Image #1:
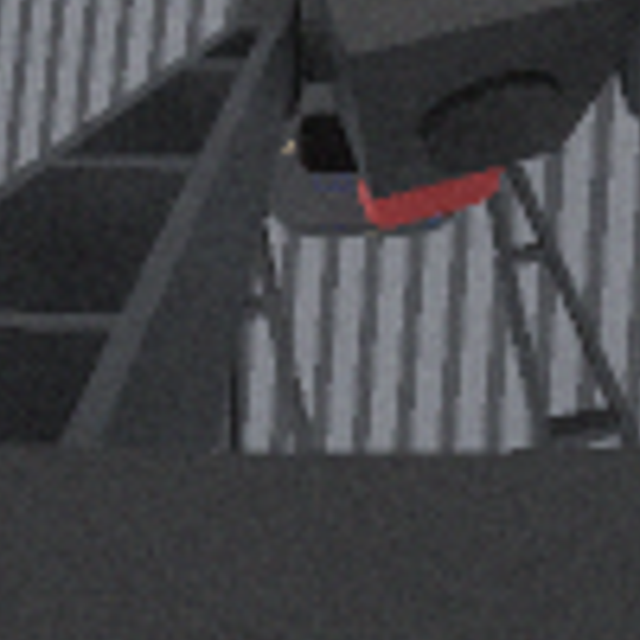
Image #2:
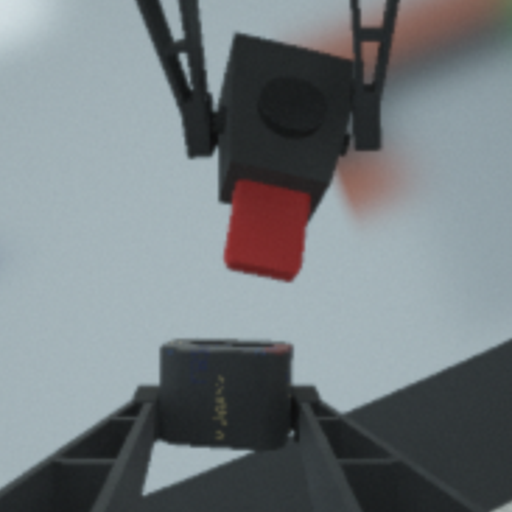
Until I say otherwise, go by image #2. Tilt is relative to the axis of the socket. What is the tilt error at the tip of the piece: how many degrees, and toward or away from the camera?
25.3° toward the camera
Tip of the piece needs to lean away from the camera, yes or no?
Yes
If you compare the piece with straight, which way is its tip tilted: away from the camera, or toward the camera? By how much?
Toward the camera, 25.3 degrees
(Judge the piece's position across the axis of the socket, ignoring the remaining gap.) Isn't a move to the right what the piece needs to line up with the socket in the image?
No
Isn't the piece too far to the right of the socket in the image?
Yes
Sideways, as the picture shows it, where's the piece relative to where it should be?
Too far right
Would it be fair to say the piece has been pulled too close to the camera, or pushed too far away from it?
pulled
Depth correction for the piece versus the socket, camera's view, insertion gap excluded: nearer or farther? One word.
farther
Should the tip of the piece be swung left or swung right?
It should be swung right.
